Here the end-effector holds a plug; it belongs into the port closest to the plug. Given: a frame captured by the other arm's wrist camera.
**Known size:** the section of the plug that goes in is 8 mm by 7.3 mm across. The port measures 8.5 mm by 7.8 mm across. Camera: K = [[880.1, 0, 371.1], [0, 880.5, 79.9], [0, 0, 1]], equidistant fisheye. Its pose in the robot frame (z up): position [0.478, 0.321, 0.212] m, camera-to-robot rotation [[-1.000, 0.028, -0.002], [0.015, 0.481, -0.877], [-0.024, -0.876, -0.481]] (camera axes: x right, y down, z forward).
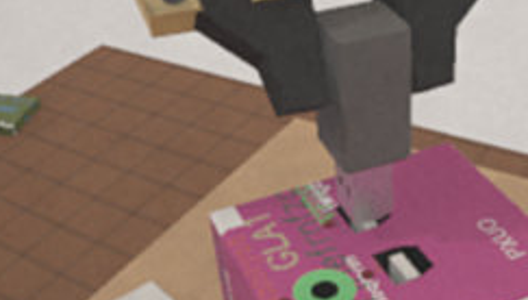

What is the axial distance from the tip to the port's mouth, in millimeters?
4 mm
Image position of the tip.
[366, 207]
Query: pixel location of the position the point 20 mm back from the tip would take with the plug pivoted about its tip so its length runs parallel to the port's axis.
[362, 104]
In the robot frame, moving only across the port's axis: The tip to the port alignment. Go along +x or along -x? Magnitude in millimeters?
0 mm
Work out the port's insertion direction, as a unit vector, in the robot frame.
[0.00, 0.00, -1.00]
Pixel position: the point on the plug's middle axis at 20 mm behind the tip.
[362, 104]
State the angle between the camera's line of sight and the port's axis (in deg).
53°
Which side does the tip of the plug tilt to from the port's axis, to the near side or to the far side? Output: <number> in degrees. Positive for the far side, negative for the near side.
0
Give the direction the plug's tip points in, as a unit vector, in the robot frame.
[0.00, 0.00, -1.00]
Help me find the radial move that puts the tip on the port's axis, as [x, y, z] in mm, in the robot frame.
[0.4, -3.4, 0.0]
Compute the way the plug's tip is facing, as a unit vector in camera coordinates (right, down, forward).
[0.02, 0.88, 0.48]
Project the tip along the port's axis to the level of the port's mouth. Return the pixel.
[366, 225]
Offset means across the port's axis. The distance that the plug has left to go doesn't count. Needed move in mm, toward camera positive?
-3 mm
